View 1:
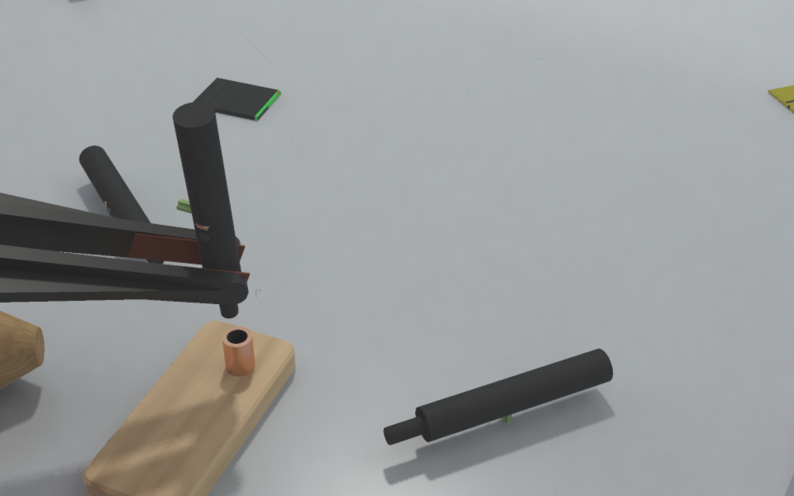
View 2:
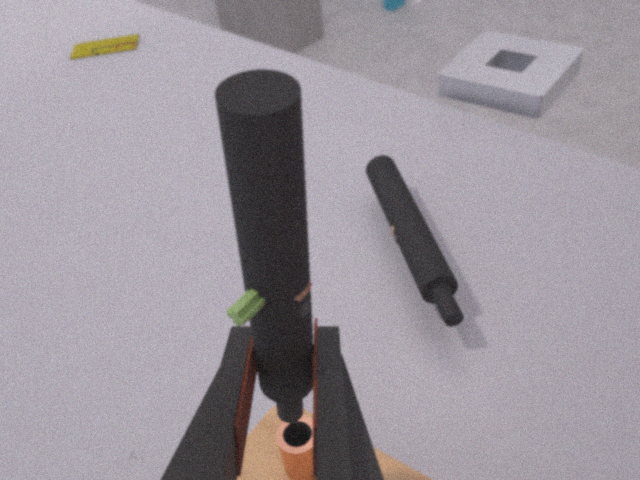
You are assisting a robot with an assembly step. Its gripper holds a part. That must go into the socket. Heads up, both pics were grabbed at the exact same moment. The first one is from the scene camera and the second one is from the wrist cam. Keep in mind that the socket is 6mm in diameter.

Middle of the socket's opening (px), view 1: x=237, y=336
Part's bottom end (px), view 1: x=229, y=312
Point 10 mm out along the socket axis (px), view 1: x=234, y=312
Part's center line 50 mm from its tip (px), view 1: x=206, y=185
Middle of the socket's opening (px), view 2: x=297, y=433
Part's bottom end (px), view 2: x=290, y=411
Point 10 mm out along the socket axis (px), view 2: x=290, y=406
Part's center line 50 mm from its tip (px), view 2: x=272, y=230
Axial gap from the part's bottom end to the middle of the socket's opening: 10.2 mm
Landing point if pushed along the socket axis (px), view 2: x=297, y=439
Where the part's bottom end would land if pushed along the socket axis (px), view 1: x=232, y=337
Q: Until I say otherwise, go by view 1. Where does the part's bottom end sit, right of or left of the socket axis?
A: Left
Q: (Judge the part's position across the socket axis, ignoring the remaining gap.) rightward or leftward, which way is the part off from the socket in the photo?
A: leftward
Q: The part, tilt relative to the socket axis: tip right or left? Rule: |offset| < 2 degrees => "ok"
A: Right
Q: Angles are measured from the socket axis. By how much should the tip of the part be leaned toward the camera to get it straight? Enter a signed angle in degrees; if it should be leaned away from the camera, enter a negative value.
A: 5°
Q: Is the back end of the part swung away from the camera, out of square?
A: No
